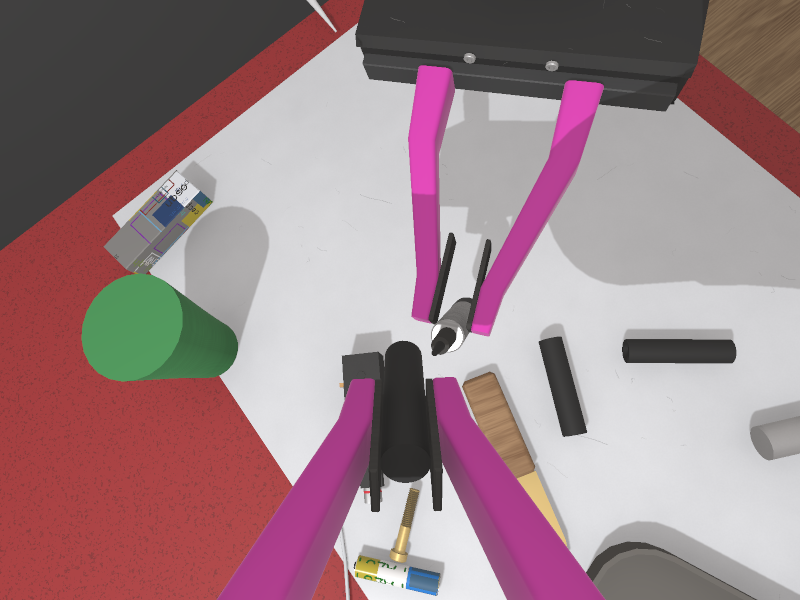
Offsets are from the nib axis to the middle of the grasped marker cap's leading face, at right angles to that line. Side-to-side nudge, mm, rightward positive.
9.5 mm
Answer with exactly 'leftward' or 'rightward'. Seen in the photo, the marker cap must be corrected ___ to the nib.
rightward
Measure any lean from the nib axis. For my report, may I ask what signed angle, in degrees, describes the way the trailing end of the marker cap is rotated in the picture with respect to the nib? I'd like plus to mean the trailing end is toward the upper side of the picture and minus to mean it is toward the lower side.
-15°
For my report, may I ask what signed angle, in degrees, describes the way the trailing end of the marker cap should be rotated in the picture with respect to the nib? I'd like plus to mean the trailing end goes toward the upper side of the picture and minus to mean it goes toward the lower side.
+15°
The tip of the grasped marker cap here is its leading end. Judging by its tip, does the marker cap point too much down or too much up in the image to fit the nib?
up
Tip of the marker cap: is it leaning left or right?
Left.
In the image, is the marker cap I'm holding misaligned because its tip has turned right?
No
